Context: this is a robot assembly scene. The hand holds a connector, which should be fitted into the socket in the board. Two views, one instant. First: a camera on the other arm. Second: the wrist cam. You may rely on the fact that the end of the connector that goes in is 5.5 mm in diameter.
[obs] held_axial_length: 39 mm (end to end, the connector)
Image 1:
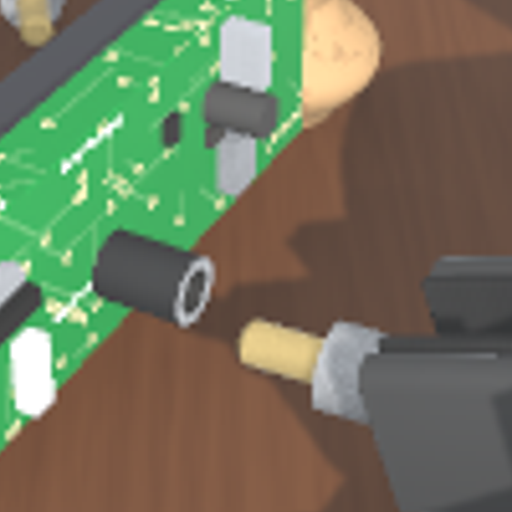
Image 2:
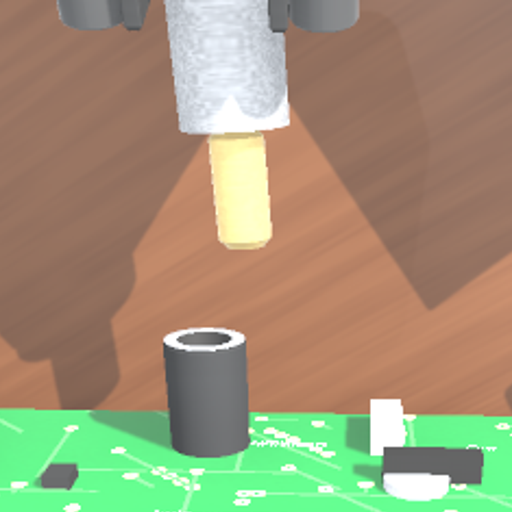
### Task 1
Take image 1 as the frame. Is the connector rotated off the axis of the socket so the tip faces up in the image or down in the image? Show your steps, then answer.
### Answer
Tip at [244, 339]
10 mm back along its center line: [321, 362]
If it were straight, that would be at [319, 365]
The difference has a component of 3.5 px up in the image
At about 8.52 px/mm, that's 3.5 / 8.52 = 0.4 mm
Its tail end leans asin(0.4 / 10) = 2° that way, so its tip points down in the image
Final answer: Down
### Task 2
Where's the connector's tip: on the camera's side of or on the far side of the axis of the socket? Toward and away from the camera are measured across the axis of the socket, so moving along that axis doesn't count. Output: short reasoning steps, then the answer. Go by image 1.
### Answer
Image 1: tip at [244, 339], socket at [194, 291]
Image 2: tip at [246, 246], socket at [204, 339]
Let g be the gap along the axis, d the offset away from image 1's camera, and s the offset downward in image 1
s ≈ 3.5 mm
In image 1 it looks 7.5 mm out along the axis: 0.92 g + 0.39 d = 7.5
In image 2 it looks 4.9 mm across the axis (right is positive): -0.63 d + 0.78 s = 4.9
Solving: g = 9.6 mm, d = -3.4 mm
Final answer: Camera's side
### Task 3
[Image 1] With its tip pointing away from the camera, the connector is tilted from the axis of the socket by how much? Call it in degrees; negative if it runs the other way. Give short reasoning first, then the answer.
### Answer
Tip at [244, 339]
10 mm back along its center line: [321, 362]
If it were straight, that would be at [319, 365]
The difference has a component of 1.1 px away from the camera
At about 2.7 px/mm, that's 1.1 / 2.7 = 0.4 mm
Its tail end leans asin(0.4 / 10) = 2° that way, so its tip points towards the camera
Final answer: -2
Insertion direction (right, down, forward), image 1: [-0.88, -0.29, 0.37]
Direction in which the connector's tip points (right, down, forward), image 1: [-0.91, -0.26, 0.33]
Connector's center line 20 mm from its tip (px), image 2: [224, 17]
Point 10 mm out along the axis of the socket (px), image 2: [198, 241]
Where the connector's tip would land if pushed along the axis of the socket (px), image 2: [249, 339]
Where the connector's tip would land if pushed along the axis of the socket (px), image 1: [174, 315]
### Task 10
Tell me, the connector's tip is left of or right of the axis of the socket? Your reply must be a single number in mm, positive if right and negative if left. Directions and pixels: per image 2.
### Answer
4.9
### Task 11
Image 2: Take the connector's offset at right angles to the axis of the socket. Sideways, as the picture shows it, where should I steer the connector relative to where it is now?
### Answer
Further left
